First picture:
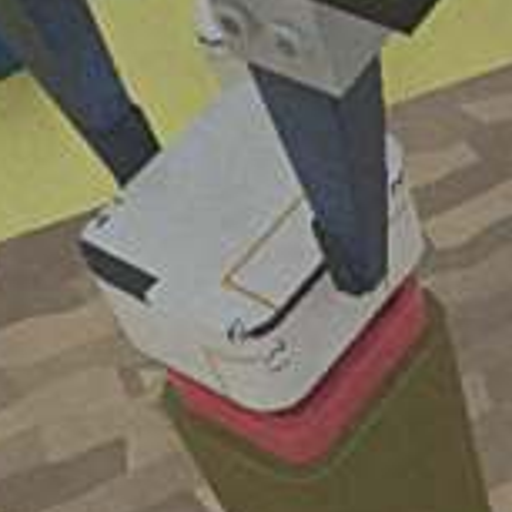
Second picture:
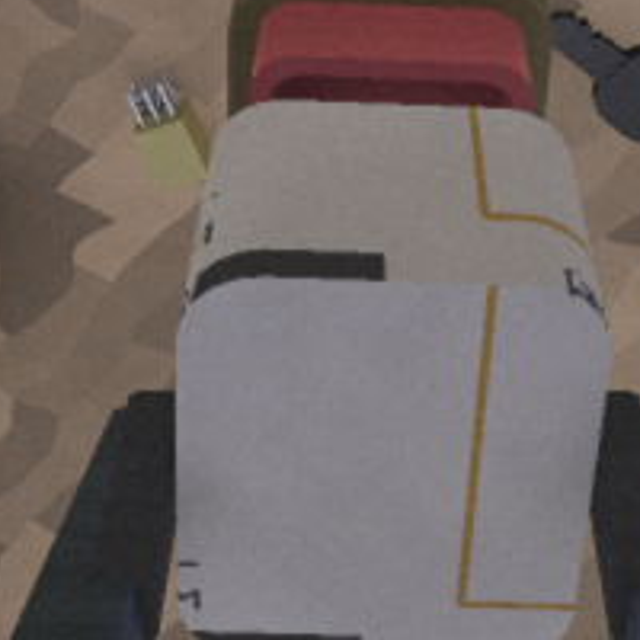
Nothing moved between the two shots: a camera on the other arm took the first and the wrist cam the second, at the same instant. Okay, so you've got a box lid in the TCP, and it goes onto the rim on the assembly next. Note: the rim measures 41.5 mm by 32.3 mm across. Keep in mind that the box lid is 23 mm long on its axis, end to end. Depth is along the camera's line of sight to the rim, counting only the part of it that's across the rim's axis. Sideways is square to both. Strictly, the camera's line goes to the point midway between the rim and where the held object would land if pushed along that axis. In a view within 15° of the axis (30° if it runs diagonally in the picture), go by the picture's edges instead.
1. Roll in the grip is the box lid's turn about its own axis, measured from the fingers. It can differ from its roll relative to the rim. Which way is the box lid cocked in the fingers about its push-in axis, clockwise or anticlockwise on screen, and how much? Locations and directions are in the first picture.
clockwise, 3°
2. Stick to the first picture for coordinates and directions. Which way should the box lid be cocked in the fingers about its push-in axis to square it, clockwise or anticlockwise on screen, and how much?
anticlockwise, 3°
